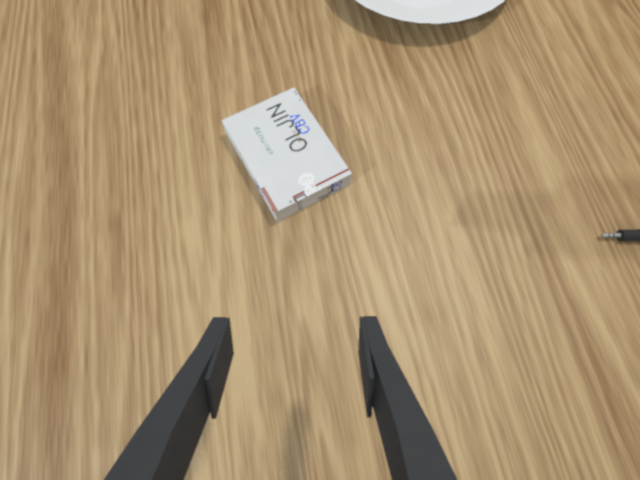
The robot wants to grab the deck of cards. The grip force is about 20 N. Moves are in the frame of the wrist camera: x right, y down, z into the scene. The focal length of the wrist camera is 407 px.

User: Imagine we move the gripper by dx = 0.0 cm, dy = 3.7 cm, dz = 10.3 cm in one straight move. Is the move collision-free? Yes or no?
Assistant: Yes
